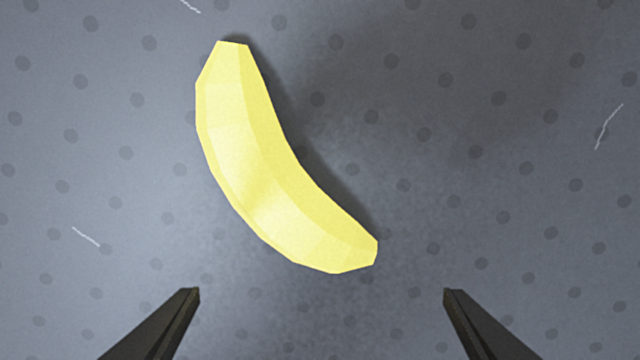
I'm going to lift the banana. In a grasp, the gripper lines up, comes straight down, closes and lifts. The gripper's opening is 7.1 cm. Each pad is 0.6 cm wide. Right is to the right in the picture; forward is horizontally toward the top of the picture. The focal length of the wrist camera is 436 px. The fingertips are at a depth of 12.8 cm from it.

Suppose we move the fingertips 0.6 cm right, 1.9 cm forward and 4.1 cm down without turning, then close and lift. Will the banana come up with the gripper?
No.

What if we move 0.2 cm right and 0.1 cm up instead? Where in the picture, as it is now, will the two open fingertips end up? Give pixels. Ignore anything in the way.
[205, 295] and [449, 297]

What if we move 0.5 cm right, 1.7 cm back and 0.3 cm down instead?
[222, 338] and [451, 339]

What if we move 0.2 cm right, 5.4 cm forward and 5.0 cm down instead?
[230, 93] and [421, 94]

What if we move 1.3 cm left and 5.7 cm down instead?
[206, 222] and [376, 223]

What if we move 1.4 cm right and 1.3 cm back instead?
[251, 332] and [487, 333]
